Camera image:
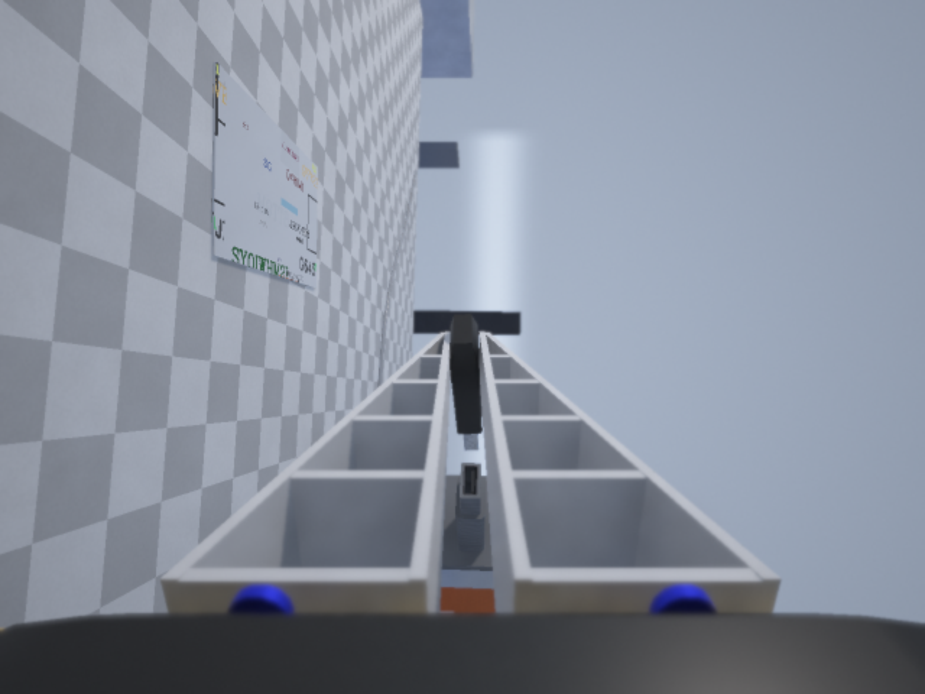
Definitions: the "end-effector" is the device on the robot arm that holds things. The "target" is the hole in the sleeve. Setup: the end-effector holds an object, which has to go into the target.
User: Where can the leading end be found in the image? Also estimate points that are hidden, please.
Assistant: [471, 435]

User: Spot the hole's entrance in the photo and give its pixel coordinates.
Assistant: [470, 480]

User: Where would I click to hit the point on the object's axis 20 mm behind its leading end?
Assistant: [468, 394]

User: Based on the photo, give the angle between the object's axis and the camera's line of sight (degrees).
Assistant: 36

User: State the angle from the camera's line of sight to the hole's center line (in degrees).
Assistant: 31

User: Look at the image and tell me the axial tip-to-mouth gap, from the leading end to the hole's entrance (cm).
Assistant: 4.36

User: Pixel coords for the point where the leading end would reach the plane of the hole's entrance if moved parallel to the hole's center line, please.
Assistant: [472, 502]

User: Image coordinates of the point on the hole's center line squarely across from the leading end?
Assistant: [469, 411]

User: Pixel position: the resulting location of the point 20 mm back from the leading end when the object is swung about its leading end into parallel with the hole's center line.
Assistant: [470, 395]

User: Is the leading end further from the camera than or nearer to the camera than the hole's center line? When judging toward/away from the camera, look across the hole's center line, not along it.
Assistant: nearer

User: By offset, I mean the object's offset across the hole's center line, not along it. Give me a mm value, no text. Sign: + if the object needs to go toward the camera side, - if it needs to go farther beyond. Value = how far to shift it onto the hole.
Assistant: -9.6

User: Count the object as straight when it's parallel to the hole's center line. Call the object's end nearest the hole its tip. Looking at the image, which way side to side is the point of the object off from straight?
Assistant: Right

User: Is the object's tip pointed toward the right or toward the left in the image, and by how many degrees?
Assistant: Toward the right, 2°

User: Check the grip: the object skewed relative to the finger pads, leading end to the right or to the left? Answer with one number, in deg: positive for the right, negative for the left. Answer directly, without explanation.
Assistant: 4
